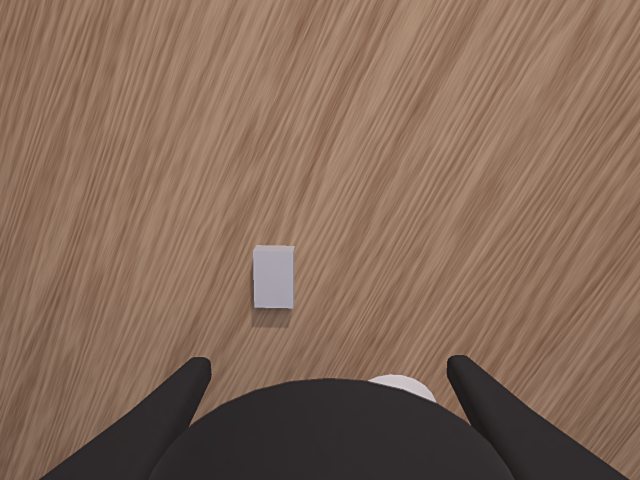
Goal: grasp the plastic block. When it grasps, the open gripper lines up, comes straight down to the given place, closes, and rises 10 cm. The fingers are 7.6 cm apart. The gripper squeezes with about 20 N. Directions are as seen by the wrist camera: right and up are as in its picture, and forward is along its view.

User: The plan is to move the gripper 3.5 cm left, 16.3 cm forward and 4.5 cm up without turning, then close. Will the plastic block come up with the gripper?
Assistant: No.

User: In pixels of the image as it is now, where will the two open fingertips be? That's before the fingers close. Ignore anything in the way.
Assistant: (219, 235) and (327, 234)

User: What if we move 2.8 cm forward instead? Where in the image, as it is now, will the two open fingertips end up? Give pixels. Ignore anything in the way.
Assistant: (229, 347) and (425, 345)

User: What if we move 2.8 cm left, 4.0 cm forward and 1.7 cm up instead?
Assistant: (169, 299) and (351, 298)
